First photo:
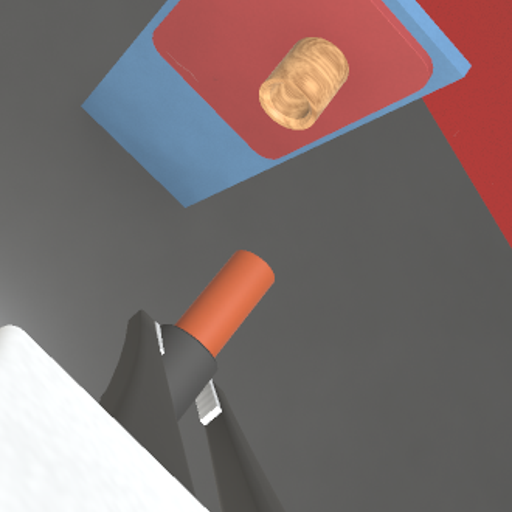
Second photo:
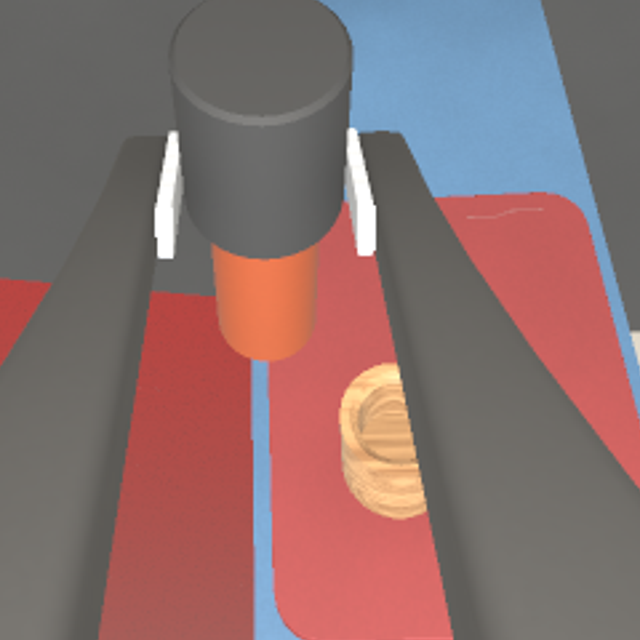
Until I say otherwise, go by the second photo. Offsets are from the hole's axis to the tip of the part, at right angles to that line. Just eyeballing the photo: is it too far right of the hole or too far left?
It's too far left.

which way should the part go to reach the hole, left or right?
right

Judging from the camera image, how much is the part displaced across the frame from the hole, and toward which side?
15.4 mm toward the left

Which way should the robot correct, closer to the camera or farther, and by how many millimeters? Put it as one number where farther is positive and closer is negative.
+6.2 mm

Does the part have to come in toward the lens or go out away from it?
out

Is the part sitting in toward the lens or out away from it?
in

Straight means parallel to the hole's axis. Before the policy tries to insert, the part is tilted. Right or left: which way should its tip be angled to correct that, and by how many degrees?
Right, 3 degrees

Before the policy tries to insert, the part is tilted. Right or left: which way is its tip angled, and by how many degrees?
Left, 3 degrees
